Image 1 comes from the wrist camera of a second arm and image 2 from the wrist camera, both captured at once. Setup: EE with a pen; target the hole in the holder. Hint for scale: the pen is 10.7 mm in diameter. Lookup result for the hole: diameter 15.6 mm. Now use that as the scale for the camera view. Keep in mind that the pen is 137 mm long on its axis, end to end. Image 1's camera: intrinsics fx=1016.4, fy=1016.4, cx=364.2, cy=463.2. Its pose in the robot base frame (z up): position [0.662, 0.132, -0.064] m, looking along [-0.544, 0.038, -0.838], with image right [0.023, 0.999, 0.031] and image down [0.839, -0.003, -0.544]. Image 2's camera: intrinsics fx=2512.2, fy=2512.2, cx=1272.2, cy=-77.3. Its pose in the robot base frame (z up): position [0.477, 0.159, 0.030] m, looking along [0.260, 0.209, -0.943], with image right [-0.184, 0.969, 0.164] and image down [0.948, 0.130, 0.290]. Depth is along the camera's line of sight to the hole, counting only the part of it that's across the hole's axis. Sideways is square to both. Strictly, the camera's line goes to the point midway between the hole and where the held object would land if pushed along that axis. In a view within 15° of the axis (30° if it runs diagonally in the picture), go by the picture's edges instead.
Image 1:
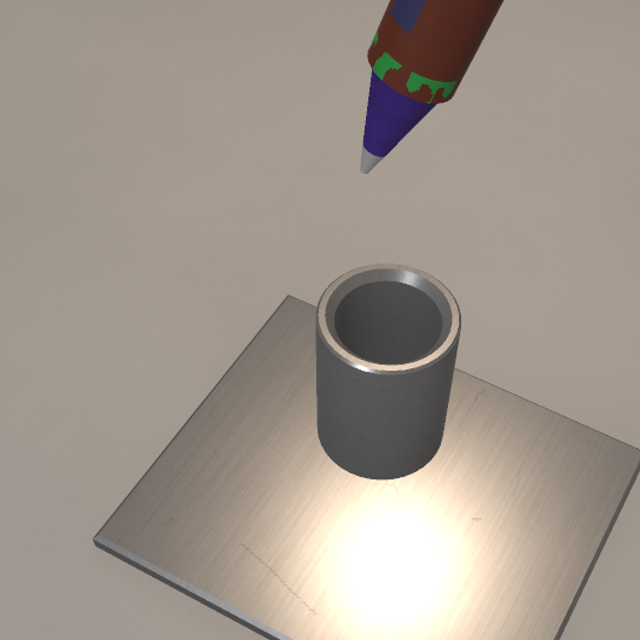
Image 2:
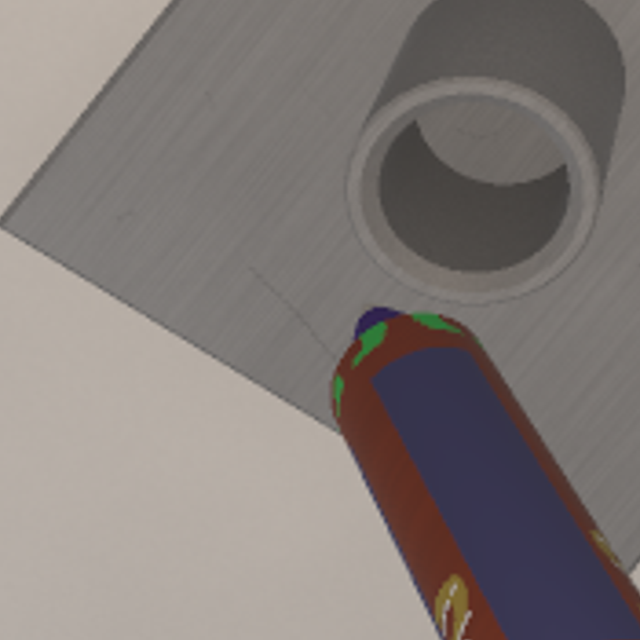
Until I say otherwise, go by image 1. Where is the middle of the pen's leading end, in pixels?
(364, 170)
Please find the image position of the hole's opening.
(388, 315)
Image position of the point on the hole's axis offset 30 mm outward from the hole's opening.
(401, 144)
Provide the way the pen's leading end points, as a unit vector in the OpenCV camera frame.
[-0.38, 0.57, 0.73]
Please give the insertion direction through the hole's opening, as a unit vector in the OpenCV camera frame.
[-0.03, 0.54, 0.84]
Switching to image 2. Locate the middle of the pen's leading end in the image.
(368, 309)
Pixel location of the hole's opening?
(472, 194)
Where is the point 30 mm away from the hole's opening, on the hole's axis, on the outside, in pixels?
(416, 356)
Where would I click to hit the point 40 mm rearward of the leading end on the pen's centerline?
(505, 554)
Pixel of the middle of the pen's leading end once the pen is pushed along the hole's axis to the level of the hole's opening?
(421, 178)
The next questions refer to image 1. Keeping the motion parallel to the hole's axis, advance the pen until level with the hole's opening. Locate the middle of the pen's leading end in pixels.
(358, 309)
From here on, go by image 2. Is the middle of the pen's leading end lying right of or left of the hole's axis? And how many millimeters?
Left, 4.4 mm
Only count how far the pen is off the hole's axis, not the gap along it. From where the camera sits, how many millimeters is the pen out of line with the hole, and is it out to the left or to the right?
4.4 mm, to the left
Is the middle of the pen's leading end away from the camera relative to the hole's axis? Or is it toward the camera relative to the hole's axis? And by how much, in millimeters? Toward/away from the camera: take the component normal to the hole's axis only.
0.0 mm
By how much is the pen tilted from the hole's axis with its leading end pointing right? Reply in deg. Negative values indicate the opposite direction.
-19
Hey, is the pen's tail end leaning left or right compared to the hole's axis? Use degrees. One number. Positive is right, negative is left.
19
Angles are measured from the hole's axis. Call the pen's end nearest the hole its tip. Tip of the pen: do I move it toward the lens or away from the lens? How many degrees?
Toward the lens, 9°
